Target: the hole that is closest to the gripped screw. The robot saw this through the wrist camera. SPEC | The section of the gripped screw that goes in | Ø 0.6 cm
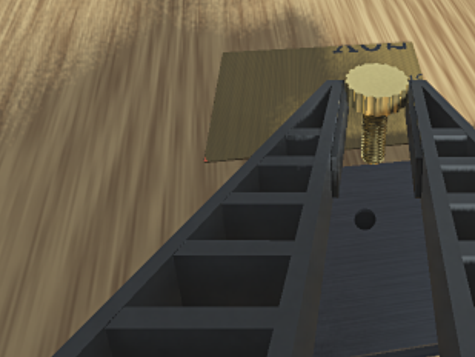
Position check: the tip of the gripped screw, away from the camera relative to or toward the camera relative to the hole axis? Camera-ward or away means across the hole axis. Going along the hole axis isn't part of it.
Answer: Away
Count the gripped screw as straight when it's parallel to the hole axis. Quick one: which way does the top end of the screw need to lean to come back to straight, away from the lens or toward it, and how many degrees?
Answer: Toward the lens, 16°
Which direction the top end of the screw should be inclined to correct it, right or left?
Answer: It should be inclined to the right.
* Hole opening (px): (364, 219)
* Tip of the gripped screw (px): (372, 156)
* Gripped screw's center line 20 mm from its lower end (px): (376, 88)
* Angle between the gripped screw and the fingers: 84°
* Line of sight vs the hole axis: 25°
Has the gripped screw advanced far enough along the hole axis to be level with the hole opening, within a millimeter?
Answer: No
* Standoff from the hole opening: 31 mm
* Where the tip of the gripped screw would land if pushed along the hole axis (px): (366, 214)
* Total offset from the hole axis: 1 mm
